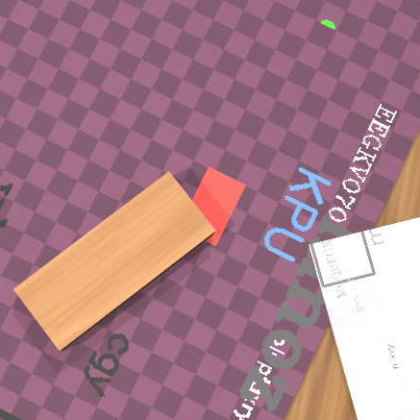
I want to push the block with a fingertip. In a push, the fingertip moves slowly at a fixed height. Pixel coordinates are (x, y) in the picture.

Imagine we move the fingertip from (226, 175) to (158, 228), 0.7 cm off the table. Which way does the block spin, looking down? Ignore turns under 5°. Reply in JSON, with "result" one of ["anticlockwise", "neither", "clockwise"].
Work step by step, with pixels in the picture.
In the picture, it goes mostly left.
The center of mass is at (115, 261).
The push's line passes through the center of mass.
Pushing left, through the center of mass, slides it with almost no turn.
Answer: {"result": "neither"}
